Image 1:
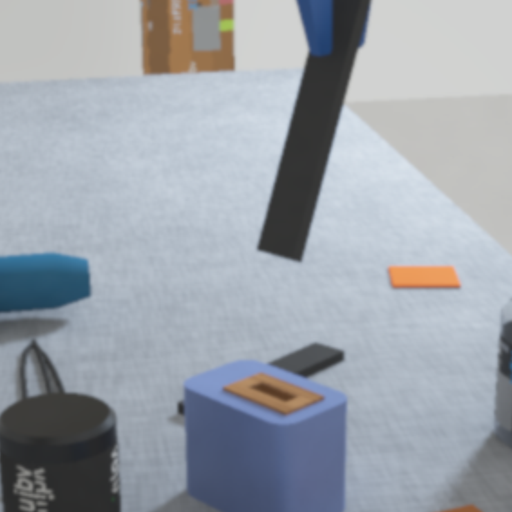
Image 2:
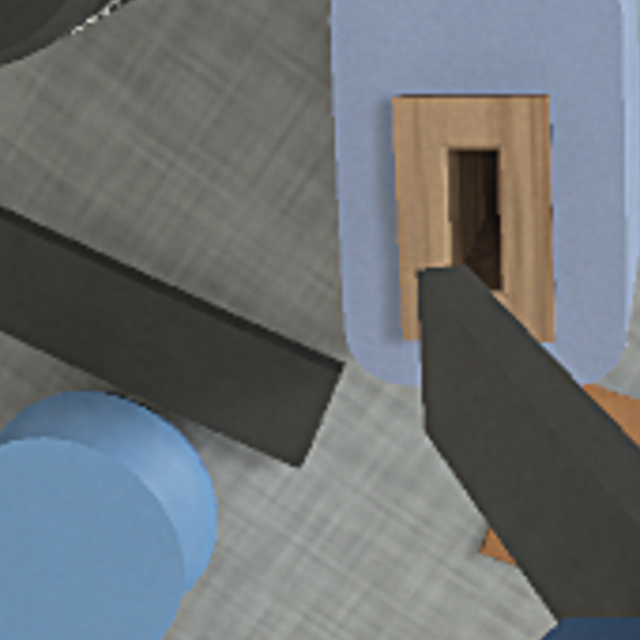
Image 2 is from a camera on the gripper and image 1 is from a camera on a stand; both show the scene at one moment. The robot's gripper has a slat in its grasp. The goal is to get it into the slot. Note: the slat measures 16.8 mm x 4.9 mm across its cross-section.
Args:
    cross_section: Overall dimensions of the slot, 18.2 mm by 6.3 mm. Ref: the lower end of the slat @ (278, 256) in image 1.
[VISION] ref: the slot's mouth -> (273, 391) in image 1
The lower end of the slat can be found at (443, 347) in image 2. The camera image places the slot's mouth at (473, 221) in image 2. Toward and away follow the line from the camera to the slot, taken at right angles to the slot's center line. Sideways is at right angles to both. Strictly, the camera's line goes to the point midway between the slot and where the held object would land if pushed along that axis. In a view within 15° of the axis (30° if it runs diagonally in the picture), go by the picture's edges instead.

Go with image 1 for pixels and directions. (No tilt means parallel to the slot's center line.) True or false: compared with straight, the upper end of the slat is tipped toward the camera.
False
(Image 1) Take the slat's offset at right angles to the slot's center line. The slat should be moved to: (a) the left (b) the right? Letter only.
a
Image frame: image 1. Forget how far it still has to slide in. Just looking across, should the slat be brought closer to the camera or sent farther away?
closer
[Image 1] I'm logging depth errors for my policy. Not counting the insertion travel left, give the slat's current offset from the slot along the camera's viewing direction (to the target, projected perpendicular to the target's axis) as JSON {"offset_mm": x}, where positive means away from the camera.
{"offset_mm": 2.0}
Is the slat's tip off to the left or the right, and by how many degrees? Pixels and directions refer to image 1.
The left, 15°
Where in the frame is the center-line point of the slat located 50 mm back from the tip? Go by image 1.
(317, 108)
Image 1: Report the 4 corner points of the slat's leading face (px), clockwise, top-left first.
(256, 250), (265, 252), (301, 262), (292, 260)
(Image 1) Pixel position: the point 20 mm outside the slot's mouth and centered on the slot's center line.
(272, 337)
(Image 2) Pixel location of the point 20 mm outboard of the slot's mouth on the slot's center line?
(452, 267)
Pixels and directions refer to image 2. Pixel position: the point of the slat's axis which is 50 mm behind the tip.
(601, 542)
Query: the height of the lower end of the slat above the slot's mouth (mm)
48.0 mm
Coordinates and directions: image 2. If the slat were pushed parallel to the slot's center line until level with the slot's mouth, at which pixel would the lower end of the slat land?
(497, 222)
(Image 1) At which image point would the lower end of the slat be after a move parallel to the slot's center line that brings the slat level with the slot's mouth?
(279, 389)
